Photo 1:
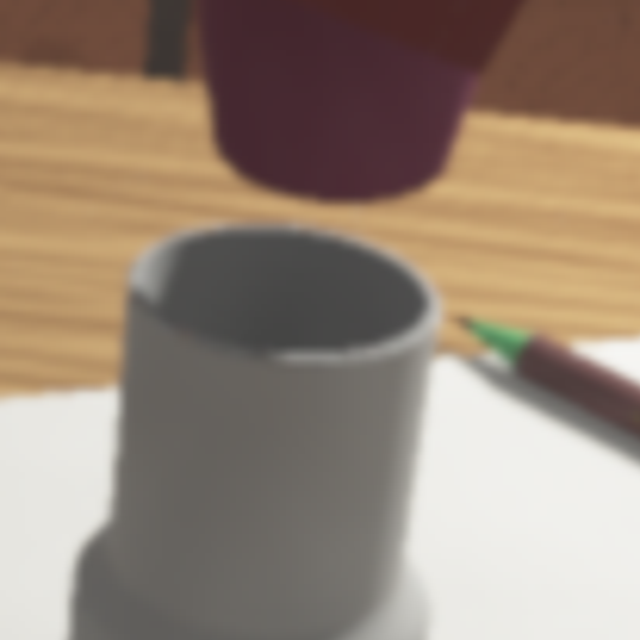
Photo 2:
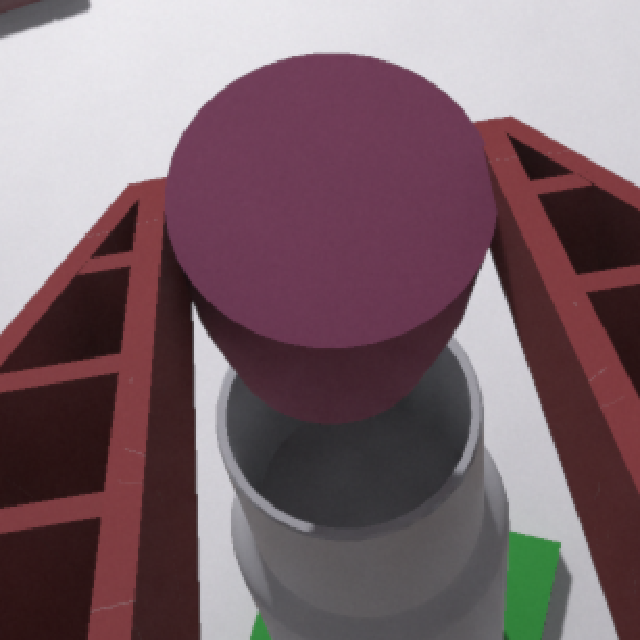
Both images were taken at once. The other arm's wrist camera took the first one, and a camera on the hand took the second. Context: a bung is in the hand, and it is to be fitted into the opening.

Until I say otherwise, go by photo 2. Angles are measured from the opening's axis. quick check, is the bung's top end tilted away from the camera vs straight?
no

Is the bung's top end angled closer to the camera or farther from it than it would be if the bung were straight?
It's angled closer to the camera.

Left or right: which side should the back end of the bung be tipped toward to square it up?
Left

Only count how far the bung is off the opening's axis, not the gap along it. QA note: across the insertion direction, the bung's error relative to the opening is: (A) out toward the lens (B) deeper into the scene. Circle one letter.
B

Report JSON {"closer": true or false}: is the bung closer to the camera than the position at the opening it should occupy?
{"closer": false}

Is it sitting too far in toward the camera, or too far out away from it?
Too far out away from it
